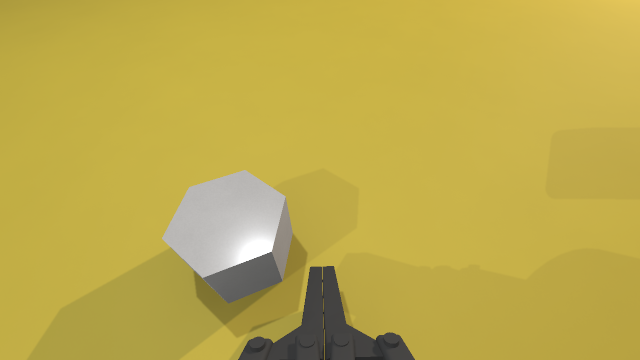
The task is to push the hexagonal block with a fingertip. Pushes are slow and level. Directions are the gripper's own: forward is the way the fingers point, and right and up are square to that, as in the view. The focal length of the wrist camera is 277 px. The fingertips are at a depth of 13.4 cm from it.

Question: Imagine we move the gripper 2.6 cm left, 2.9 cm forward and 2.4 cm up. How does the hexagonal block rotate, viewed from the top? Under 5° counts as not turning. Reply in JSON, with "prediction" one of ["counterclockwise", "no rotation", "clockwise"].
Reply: {"prediction": "counterclockwise"}

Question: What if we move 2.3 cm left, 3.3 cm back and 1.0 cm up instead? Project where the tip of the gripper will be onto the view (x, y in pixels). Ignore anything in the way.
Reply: [258, 313]
